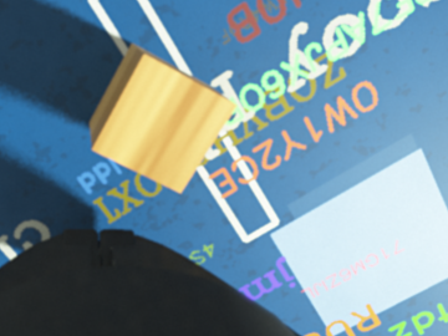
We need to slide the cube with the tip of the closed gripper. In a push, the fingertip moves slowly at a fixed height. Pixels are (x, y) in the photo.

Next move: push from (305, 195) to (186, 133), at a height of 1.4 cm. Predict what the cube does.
It slides along with almost no turn.

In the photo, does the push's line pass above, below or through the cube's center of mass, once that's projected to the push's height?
Through it

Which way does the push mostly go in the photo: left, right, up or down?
left
